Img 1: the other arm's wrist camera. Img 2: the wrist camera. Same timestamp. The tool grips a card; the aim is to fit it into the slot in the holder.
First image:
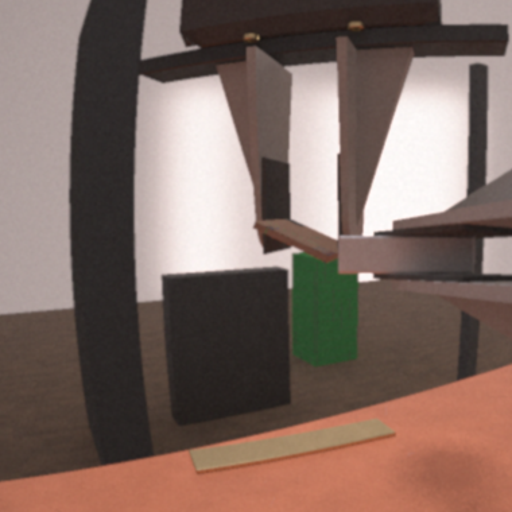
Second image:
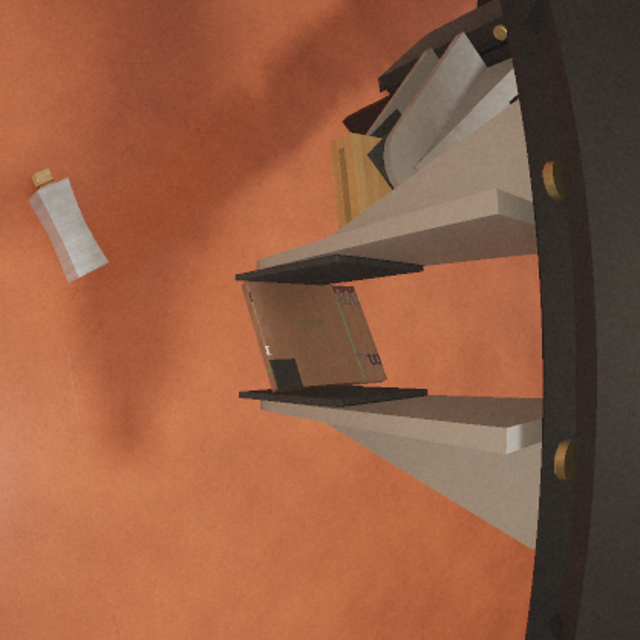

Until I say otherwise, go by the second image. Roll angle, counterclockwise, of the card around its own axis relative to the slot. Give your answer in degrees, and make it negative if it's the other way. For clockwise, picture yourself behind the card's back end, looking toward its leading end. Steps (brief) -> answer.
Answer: Across its leading end, its midline runs from (351,288) to (384,380)
Matched to the slot, that would run from (366,282) to (369,384)
So it's rolled about 24° counterclockwise
So: +24

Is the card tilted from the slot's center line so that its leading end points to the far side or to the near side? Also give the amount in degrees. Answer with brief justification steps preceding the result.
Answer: Leading end at (368,333)
30 mm back along its center line: (266,334)
If it were straight, that would be at (257,342)
The difference has a component of 7.8 px to the near side
At about 2.59 px/mm, that's 7.8 / 2.59 = 3.0 mm
Its back end leans asin(3.0 / 30) = 6° that way, so its leading end points to the far side
So: far side, 6°

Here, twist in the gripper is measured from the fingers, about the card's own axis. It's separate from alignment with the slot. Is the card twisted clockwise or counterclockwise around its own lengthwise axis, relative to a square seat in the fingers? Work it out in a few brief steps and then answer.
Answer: Across its leading end, its midline runs from (351,288) to (384,380)
Square in the fingers, that would run from (366,282) to (369,384)
So it's rolled about 24° counterclockwise
So: counterclockwise

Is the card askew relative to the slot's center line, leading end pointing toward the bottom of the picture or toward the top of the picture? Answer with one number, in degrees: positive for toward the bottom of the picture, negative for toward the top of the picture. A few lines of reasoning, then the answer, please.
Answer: Leading end at (368,333)
30 mm back along its center line: (266,334)
If it were straight, that would be at (257,342)
The difference has a component of 9.6 px toward the top of the picture
At about 4.88 px/mm, that's 9.6 / 4.88 = 2.0 mm
Its back end leans asin(2.0 / 30) = 4° that way, so its leading end points toward the bottom of the picture
So: +4

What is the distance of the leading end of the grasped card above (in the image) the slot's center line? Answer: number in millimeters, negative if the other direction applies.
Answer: -32.9

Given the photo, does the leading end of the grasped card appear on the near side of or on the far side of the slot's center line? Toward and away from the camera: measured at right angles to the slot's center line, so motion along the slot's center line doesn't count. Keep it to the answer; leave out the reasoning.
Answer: near side
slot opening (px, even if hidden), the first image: (411,256)
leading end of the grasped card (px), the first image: (289,241)
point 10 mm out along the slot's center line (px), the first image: (413,257)
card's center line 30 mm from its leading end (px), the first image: (319,235)
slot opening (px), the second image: (346,195)
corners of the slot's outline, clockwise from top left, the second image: (338,150), (344,147), (354,243), (347,245)
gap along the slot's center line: 0.3 mm
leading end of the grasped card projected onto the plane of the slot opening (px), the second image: (369,333)
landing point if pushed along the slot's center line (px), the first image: (289,241)
